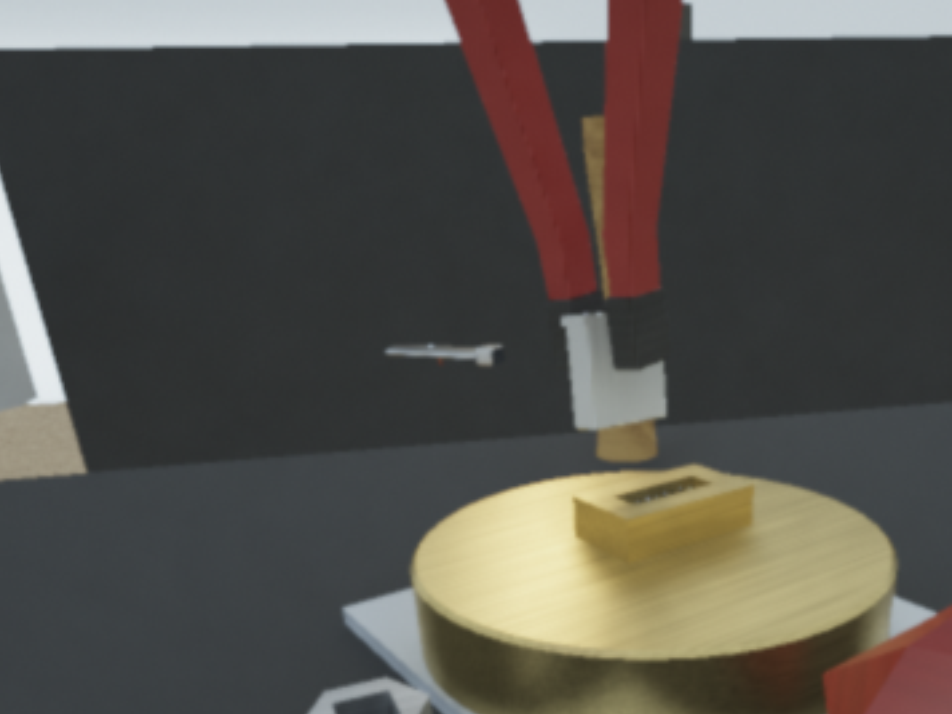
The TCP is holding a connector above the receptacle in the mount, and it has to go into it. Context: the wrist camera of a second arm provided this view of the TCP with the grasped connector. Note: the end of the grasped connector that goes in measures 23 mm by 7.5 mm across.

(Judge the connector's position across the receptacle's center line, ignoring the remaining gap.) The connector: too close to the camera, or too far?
Too far
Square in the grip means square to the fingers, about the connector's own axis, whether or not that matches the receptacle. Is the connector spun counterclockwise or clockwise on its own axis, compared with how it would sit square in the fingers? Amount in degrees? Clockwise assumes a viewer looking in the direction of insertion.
9 degrees clockwise
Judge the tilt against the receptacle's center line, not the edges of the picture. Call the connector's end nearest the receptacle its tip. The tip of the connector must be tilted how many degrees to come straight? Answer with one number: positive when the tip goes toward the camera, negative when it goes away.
-7°
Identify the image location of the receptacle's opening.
[663, 489]
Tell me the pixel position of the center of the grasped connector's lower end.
[621, 422]
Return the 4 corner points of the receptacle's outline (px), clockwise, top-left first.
[612, 496], [691, 475], [714, 483], [633, 505]
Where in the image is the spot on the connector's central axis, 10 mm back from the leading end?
[618, 379]
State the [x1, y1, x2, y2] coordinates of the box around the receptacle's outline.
[612, 475, 714, 505]
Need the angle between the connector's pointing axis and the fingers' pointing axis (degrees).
8
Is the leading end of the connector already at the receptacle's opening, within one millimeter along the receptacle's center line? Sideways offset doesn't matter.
No
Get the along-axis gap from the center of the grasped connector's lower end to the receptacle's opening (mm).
12.1
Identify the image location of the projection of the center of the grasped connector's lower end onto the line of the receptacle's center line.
[663, 437]
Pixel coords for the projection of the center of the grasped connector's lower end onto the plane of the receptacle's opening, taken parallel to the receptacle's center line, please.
[623, 471]
